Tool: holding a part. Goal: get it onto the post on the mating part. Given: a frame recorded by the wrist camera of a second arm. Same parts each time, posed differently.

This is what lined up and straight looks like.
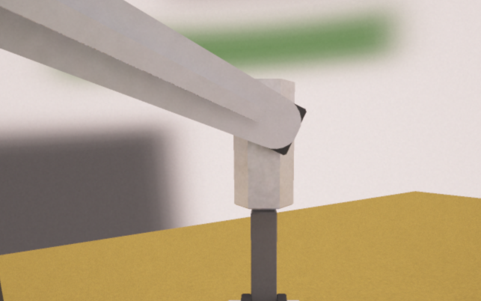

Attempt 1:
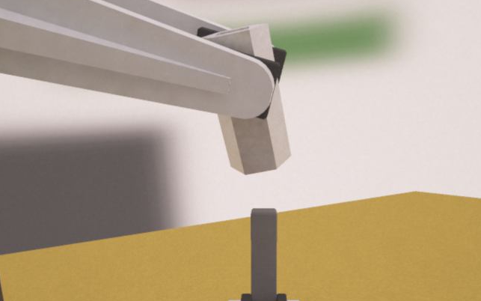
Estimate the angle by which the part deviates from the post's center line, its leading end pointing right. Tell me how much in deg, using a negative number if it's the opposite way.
11
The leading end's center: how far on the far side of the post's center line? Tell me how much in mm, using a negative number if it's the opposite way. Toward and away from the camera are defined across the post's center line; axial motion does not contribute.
-2
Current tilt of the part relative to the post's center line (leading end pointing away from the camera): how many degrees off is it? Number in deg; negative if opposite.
18
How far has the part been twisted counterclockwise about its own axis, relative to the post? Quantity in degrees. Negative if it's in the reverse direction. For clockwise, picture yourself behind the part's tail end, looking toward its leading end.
-2
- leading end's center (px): (261, 162)
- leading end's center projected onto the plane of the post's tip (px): (261, 211)

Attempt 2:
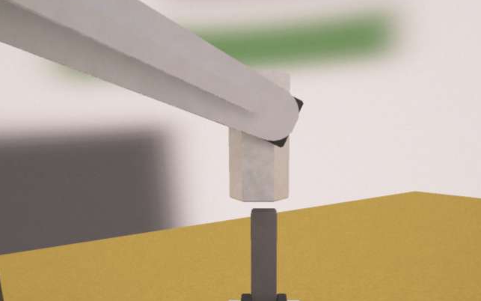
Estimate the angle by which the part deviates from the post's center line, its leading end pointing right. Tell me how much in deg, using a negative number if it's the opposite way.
0
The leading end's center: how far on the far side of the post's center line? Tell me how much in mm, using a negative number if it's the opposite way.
0
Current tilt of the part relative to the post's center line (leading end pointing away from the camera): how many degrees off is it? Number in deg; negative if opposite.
0
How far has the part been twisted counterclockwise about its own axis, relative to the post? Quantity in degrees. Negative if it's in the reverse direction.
-2
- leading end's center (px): (259, 198)
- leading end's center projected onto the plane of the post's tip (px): (259, 210)

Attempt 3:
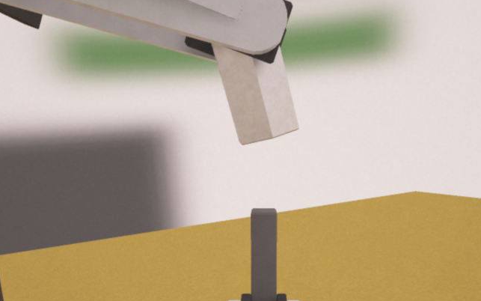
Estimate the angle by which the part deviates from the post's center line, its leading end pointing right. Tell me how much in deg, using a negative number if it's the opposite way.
15
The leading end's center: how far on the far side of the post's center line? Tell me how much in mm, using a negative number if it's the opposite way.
-9
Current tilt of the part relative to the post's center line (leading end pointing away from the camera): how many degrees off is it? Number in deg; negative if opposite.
5
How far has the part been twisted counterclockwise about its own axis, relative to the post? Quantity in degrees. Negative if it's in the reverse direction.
-23
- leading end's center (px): (268, 136)
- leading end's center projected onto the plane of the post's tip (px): (268, 217)

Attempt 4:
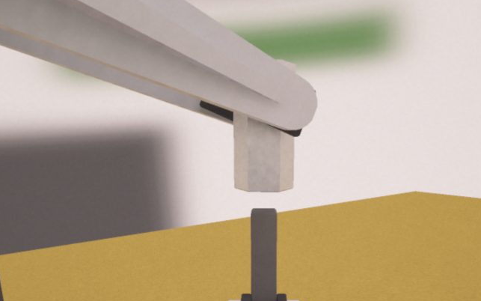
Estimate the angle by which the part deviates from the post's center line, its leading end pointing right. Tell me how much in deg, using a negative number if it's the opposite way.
0
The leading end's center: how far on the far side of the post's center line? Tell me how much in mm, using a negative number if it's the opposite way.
0
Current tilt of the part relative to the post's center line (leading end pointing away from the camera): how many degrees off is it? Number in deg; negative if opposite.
0
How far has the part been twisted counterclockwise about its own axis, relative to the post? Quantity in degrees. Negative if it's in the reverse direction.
0
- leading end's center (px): (263, 188)
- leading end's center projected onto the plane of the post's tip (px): (263, 210)

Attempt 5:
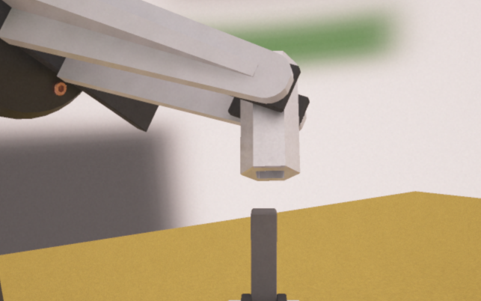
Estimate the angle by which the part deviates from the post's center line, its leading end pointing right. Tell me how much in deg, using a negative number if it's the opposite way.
1
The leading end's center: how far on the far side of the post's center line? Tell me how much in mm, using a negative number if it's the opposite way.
0
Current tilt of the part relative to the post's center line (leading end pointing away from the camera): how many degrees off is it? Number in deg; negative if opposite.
-21
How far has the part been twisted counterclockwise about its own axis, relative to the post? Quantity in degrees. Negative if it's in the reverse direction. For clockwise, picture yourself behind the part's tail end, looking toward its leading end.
-3
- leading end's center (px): (270, 174)
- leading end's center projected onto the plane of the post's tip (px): (270, 210)

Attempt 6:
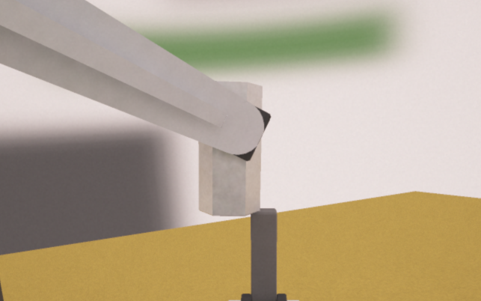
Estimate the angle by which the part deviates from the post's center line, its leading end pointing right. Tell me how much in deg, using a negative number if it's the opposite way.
-1
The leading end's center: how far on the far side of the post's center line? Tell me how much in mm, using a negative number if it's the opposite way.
-3
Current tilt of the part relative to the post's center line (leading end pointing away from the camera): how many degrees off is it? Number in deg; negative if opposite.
0
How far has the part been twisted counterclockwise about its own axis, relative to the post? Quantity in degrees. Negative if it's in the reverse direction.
3
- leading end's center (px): (229, 211)
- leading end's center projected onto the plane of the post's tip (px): (229, 212)
